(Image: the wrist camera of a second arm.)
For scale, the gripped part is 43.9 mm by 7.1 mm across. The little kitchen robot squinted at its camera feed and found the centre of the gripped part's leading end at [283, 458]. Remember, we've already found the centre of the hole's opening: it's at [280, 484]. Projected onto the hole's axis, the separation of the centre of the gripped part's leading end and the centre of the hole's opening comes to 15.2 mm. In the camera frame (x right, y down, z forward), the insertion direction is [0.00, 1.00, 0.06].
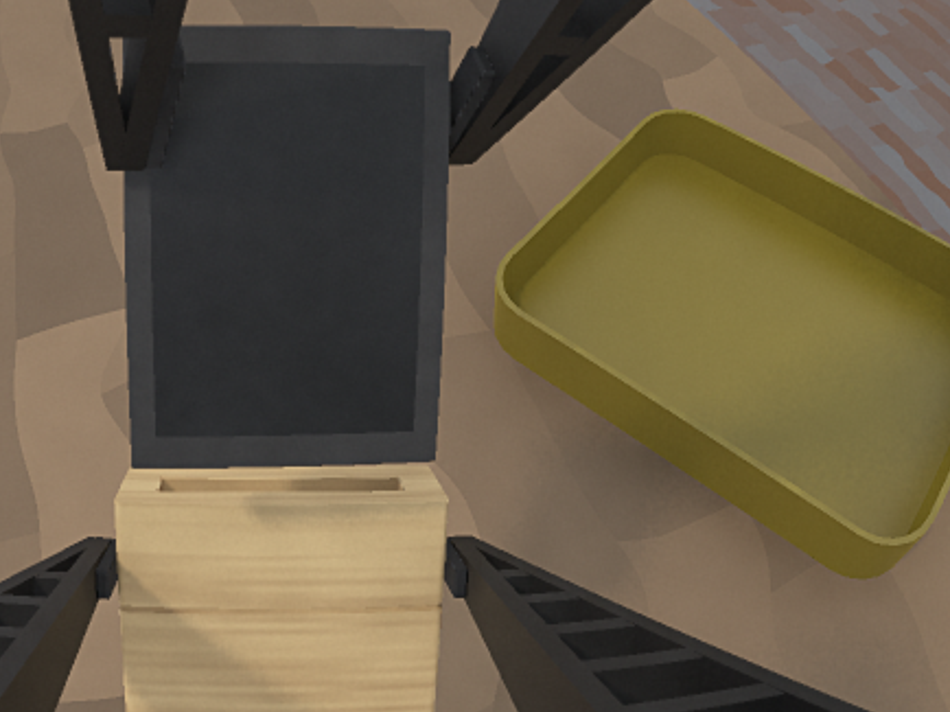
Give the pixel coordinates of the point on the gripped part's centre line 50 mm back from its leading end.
[286, 111]
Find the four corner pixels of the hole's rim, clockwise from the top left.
[162, 477], [397, 476], [404, 490], [157, 490]
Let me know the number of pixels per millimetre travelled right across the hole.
5.4
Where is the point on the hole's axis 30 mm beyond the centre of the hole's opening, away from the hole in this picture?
[281, 326]
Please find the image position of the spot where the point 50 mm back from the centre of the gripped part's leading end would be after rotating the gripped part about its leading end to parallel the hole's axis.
[284, 112]
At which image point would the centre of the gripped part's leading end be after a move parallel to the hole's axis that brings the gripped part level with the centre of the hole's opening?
[283, 554]
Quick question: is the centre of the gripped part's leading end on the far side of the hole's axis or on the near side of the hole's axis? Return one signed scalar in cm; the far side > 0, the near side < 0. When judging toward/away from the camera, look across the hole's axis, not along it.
-3.42
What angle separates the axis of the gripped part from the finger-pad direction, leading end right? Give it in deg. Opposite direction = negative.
0
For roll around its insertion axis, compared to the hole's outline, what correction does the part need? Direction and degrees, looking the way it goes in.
Clockwise 4°
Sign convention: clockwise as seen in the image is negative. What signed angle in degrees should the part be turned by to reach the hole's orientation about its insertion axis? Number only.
-4
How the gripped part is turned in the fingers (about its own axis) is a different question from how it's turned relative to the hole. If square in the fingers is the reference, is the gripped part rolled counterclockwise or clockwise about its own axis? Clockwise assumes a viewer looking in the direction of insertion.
clockwise
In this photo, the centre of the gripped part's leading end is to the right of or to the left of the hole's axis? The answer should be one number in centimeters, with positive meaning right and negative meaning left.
0.04
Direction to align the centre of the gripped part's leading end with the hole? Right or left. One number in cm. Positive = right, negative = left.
-0.04
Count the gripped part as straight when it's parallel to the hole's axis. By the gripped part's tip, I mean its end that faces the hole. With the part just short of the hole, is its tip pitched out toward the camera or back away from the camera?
Back away from the camera
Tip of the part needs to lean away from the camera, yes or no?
No
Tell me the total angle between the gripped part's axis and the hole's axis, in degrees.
6°
